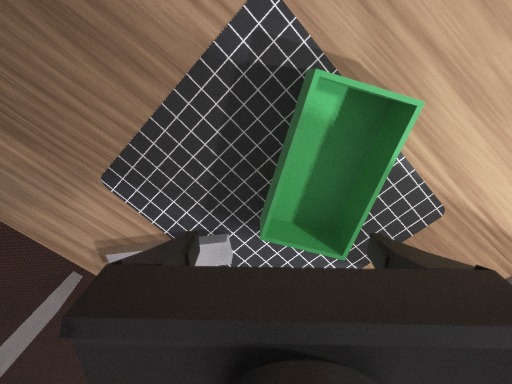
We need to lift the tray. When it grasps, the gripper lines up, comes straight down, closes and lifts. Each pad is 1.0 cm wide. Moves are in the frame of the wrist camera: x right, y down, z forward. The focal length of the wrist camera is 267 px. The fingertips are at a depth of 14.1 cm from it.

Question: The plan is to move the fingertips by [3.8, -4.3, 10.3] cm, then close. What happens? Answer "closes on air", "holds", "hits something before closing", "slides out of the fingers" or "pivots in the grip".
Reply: hits something before closing

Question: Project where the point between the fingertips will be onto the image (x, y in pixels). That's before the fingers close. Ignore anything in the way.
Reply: [312, 173]

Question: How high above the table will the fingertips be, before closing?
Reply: 1.4 cm
